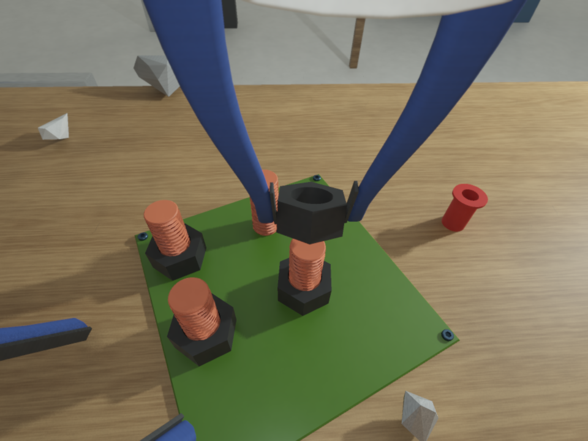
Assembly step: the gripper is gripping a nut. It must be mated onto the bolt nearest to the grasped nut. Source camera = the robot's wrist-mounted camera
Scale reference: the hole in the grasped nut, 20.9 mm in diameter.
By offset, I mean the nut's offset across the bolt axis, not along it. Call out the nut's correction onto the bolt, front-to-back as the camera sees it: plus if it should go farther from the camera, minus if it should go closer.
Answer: -2.0 mm
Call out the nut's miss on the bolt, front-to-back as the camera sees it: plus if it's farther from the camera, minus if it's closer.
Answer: +2.0 mm
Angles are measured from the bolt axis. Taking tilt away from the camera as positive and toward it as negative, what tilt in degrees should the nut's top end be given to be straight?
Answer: -22°
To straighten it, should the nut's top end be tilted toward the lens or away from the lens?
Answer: Toward the lens, 22 degrees.
